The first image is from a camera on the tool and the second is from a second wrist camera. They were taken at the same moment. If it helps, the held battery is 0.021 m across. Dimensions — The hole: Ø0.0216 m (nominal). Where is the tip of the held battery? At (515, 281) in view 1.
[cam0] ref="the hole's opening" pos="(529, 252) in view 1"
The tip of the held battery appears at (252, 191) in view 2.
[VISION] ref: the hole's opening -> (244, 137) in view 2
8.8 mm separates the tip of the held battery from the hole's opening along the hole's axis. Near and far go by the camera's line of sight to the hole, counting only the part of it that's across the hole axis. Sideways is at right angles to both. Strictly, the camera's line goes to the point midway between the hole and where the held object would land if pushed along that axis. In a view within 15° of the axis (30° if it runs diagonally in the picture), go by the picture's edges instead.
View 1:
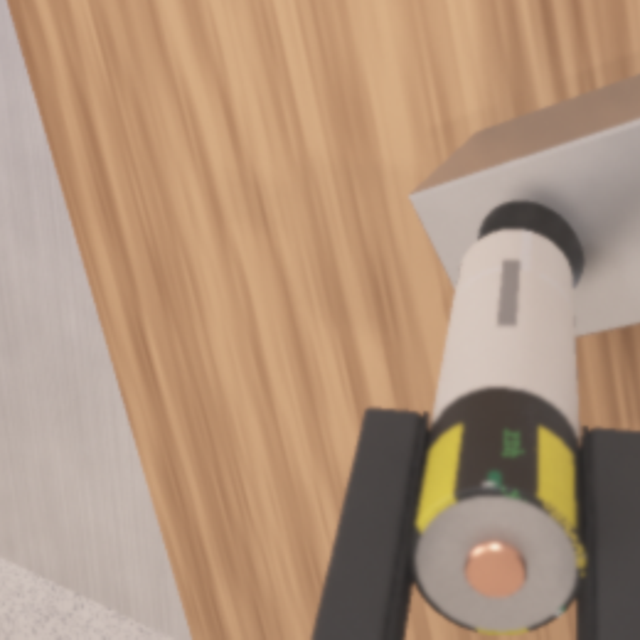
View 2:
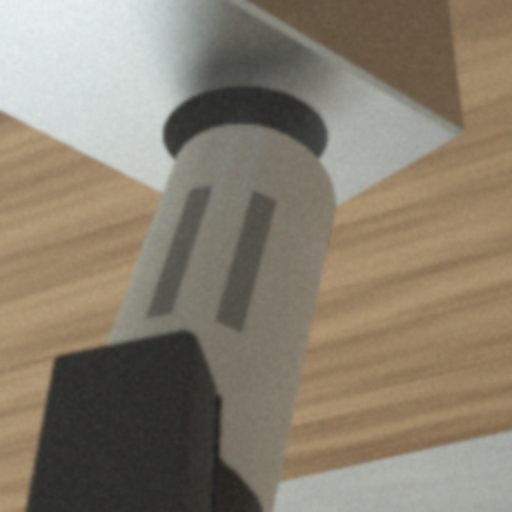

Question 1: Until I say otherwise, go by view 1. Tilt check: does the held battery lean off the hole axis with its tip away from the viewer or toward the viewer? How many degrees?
13° away
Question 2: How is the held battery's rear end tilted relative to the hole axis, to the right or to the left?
Right
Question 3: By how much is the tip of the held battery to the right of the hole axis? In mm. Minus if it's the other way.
1.0
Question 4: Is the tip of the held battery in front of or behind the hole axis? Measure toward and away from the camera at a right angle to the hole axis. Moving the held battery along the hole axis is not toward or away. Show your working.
View 1: tip at (515, 281), hole at (529, 252)
View 2: tip at (252, 191), hole at (244, 137)
Let g be the gap along the axis, d the offset away from view 1's camera, and s the offset to the right in view 1
s ≈ 1.0 mm
In view 1 it looks 5.8 mm out along the axis: 0.58 g + 0.81 d = 5.8
In view 2 it looks 6.6 mm out along the axis: 0.81 g + 0.1 d - 0.58 s = 6.6
Solving: g = 8.8 mm, d = 0.9 mm
Final answer: Behind
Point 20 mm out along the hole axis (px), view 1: (489, 306)
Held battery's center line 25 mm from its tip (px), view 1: (510, 355)
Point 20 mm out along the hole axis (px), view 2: (244, 272)
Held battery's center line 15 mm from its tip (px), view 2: (229, 271)
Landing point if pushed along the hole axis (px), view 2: (252, 134)
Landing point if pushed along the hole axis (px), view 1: (531, 258)
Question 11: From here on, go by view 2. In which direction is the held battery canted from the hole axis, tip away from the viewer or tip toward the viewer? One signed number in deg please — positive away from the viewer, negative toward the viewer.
17
